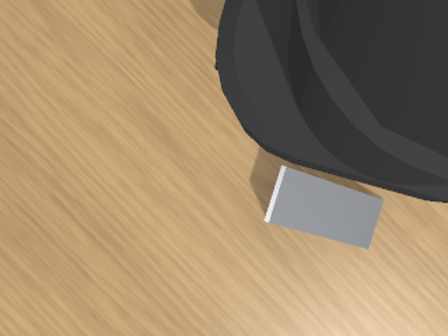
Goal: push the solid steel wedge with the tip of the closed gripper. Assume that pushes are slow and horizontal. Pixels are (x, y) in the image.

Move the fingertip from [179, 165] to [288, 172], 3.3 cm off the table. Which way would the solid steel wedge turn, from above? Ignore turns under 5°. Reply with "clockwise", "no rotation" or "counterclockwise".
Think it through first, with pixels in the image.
In the image, it goes mostly right.
The center of mass is at [310, 204].
The push's line passes above the center of mass.
Pushing right, above the center of mass, turns it clockwise.
Answer: clockwise
